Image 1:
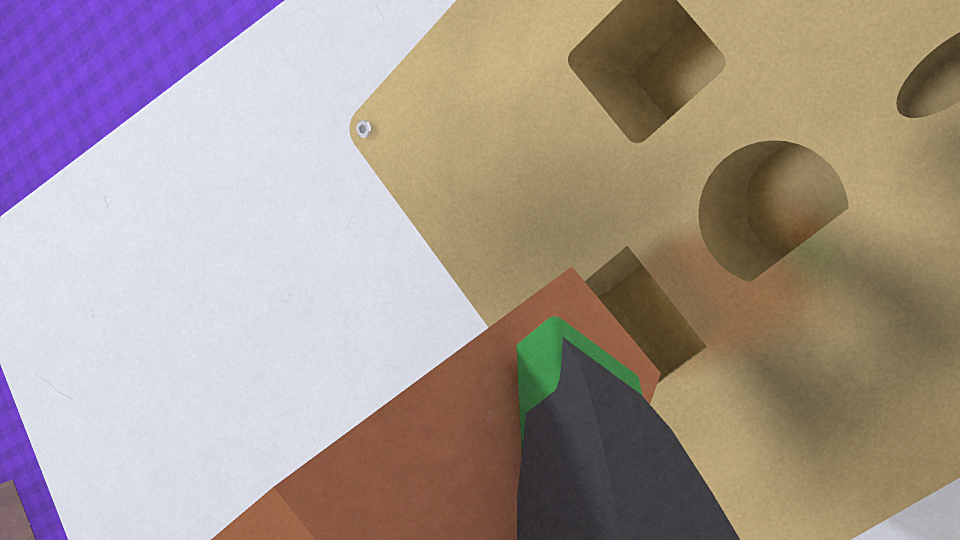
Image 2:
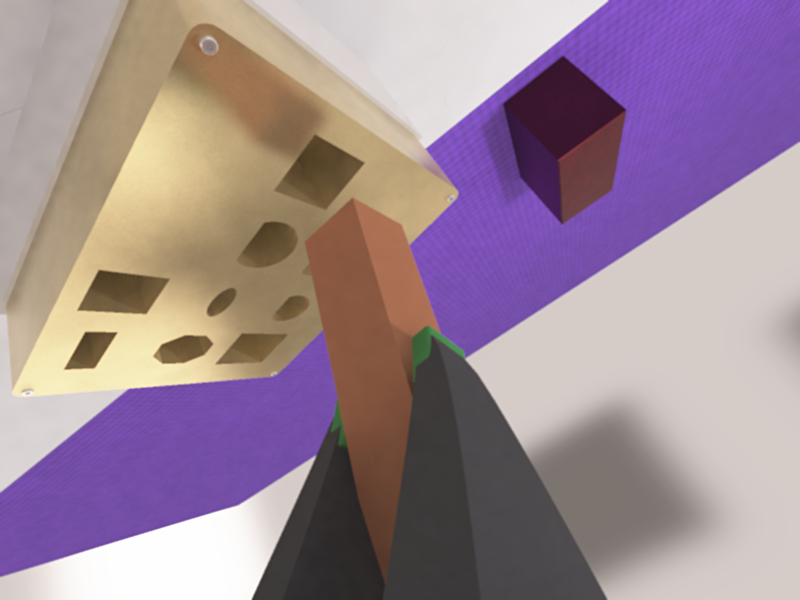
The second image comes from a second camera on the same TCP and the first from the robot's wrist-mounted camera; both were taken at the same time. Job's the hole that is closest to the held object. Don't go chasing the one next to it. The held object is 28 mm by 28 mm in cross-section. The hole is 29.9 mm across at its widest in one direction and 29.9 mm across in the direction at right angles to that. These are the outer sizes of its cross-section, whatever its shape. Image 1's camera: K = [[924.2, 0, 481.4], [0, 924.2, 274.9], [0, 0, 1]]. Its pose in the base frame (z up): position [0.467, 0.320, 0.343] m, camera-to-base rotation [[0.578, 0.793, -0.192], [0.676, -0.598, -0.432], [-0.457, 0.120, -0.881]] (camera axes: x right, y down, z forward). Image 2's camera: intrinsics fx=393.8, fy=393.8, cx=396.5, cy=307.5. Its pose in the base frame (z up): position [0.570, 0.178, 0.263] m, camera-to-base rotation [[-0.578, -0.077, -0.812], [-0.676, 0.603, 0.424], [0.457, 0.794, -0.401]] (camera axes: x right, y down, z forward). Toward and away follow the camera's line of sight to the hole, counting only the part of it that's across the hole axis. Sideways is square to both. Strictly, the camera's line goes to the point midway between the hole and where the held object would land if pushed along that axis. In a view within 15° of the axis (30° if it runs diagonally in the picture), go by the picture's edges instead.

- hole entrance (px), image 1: (619, 332)
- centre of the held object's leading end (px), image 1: (564, 360)
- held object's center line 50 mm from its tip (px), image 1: (505, 433)
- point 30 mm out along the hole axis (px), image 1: (573, 357)
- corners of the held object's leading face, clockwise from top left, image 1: (472, 348), (571, 266), (660, 373), (556, 451)
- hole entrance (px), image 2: (320, 176)
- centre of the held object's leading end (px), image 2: (354, 233)
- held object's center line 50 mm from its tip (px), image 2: (386, 345)
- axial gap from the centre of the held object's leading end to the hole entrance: 34.3 mm
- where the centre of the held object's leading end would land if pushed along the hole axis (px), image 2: (321, 176)
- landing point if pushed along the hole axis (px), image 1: (618, 331)
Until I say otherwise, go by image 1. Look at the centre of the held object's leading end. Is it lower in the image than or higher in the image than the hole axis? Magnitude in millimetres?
higher, 0.3 mm
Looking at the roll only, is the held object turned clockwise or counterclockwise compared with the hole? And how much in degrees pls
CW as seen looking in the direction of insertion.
0 degrees
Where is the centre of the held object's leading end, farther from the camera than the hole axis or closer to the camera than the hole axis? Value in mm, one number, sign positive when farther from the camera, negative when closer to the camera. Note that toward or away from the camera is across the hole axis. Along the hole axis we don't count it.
0.2
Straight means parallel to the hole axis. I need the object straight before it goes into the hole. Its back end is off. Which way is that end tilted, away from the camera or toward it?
Toward the camera.
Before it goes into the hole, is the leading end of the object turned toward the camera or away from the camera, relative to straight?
away
